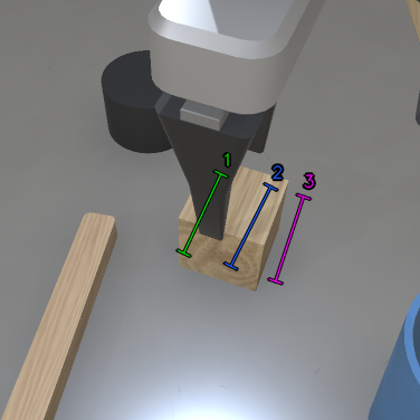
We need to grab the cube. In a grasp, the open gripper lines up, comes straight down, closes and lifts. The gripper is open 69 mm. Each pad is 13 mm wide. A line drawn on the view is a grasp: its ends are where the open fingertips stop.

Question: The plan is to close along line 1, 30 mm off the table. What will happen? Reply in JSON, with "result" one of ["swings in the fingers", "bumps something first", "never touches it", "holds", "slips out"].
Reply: {"result": "holds"}
